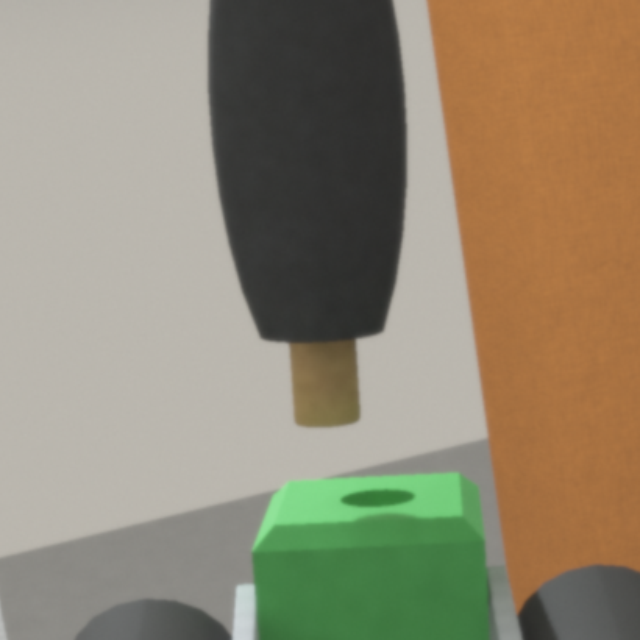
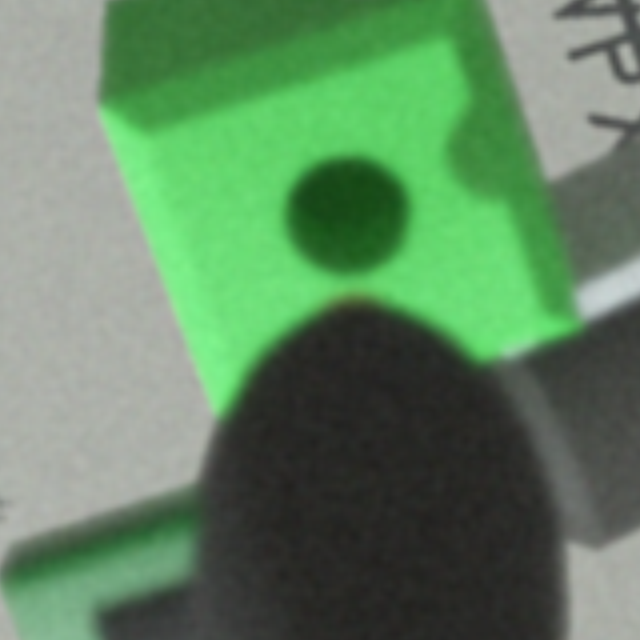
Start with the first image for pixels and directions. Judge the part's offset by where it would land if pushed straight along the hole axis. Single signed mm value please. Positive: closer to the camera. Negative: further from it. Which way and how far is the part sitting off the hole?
-1.1
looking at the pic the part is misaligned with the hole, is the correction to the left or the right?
to the right
